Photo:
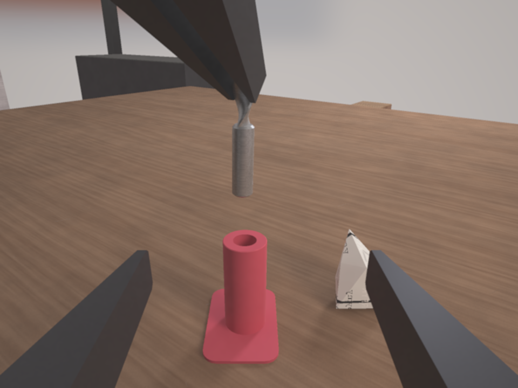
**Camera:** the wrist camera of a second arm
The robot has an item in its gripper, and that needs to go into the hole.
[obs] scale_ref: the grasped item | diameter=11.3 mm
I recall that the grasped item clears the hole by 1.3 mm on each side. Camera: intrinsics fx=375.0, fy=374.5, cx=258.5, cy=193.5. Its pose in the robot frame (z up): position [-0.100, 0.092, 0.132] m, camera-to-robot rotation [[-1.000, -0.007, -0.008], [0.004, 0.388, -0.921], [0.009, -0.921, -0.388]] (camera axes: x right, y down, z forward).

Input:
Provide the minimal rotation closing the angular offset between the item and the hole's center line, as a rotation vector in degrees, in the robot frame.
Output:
[1, 1, 0]

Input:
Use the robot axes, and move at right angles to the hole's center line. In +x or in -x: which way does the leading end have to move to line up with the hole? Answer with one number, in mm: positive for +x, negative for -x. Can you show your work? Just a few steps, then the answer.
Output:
Move right ≈ 1.2 mm, along [-1.00, -0.04, 0.00]
Move away from the camera ≈ 1.1 mm, along [0.04, -1.00, 0.00]
x: 1.2 × -1.0 + 1.1 × 0.04 = -1.2 mm
Answer: -1.2

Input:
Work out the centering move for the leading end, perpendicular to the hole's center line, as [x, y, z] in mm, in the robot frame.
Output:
[-1.2, -1.2, 0.0]
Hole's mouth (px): [244, 240]
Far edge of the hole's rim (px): [244, 234]
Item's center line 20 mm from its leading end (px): [242, 159]
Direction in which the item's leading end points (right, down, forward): [-0.03, 0.92, 0.40]
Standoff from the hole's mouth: 29.2 mm
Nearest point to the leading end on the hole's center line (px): [244, 193]
